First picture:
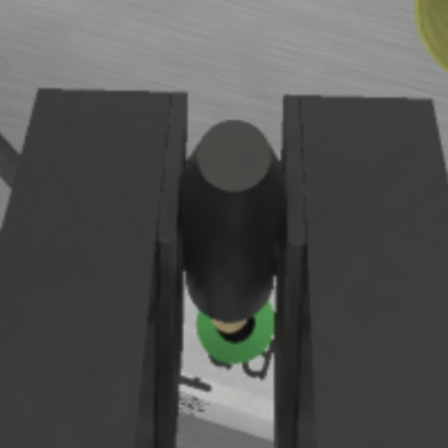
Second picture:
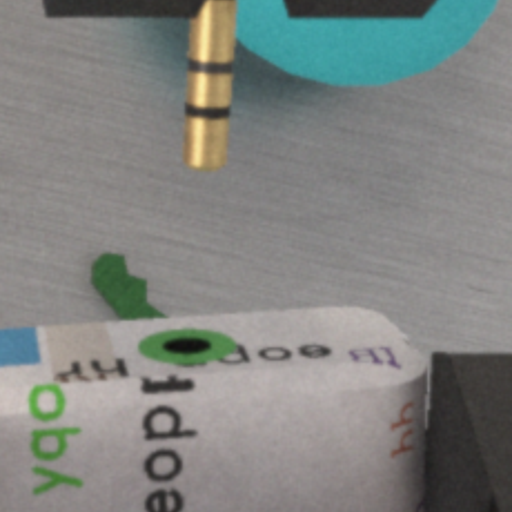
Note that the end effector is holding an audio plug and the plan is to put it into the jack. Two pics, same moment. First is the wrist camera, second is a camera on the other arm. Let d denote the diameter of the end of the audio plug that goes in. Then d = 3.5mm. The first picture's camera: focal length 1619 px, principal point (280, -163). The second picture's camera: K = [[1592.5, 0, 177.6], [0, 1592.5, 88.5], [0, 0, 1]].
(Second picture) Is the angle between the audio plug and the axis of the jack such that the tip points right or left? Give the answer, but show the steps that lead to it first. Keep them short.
Tip at (203, 168)
10 mm back along its center line: (211, 41)
If it were straight, that would be at (201, 42)
The difference has a component of 10.4 px right
At about 12.96 px/mm, that's 10.4 / 12.96 = 0.8 mm
Its rear end leans asin(0.8 / 10) = 5° that way, so its tip points left
So: Left
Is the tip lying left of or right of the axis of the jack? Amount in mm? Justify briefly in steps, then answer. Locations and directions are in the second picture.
Tip at (203, 168), jack at (186, 346)
Gap along the axis ≈ 15.4 mm
Pushed straight in, it lands at (207, 354)
Its miss has a component of 20.2 px right
Scale that way ≈ 12.37 px/mm
Offset = 20.2 / 12.37 = 1.6 mm
So: Right, 1.6 mm
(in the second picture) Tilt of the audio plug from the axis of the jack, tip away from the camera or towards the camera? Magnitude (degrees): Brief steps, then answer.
If it were straight, the audio plug would be seen about 76° from end-on
It's seen about 78° from end-on
Its rear end leans 78 - 76 = 2° away from the camera, so its tip points towards the camera
So: Towards, 2°
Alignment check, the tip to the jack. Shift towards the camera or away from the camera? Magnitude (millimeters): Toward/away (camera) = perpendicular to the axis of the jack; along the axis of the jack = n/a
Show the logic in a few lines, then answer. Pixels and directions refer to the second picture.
The second picture: tip at (203, 168), jack at (186, 346)
The first picture: tip at (229, 313), jack at (235, 322)
Let g be the gap along the axis, d the offset away from the second picture's camera, and s the offset to the right in the second picture
s ≈ 1.6 mm
In the second picture it looks 13.7 mm out along the axis: 0.94 g + 0.35 d = 13.7
In the first picture it looks -0.3 mm across the axis (right is positive): 0.71 d + 0.71 s = -0.3
Solving: g = 15.3 mm, d = -2.0 mm
So: Away, 2.0 mm
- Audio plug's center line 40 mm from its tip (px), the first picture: (233, 188)
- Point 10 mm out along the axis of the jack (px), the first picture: (227, 299)
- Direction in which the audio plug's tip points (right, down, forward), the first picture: [-0.03, 0.48, 0.88]
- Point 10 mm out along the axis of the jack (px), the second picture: (184, 227)
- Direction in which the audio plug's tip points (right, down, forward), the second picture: [-0.06, 0.98, 0.16]
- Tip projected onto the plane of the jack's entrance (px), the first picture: (241, 348)
